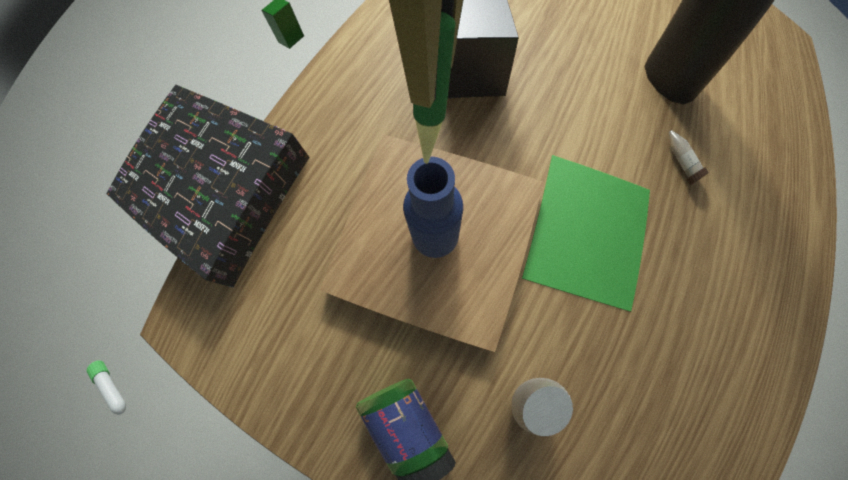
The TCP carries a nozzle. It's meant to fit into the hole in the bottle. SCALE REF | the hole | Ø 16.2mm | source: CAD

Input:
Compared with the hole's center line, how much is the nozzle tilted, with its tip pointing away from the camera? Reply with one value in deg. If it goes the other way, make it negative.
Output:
-10
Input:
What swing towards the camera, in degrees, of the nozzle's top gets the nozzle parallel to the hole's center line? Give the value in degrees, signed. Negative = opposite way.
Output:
10
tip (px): (426, 161)
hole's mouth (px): (430, 178)
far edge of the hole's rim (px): (429, 162)
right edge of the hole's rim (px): (448, 176)
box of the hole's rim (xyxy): [413, 162, 448, 194]
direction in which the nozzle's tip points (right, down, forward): [-0.02, 0.44, 0.90]
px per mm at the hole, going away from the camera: 2.0
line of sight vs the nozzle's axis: 36 deg
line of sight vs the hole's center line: 24 deg
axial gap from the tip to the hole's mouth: 16.8 mm
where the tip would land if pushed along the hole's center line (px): (427, 177)
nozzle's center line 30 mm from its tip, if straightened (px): (422, 124)
